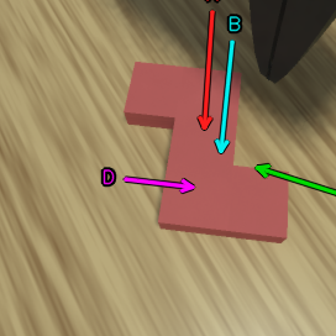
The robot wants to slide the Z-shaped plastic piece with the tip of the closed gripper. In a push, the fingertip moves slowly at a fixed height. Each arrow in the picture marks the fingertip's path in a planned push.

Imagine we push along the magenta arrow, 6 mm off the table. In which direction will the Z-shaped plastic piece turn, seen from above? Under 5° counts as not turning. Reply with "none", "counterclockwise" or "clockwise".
counterclockwise
